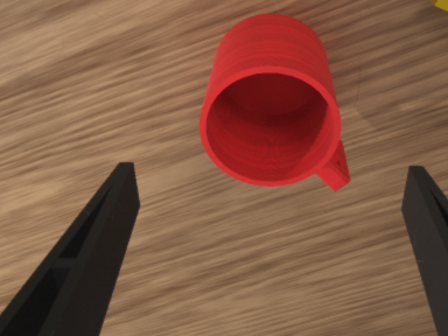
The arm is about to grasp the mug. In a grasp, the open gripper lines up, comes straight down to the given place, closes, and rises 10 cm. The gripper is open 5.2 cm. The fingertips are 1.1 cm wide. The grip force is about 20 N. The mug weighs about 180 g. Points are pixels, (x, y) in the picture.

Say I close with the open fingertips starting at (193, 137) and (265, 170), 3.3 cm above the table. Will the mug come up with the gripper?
No
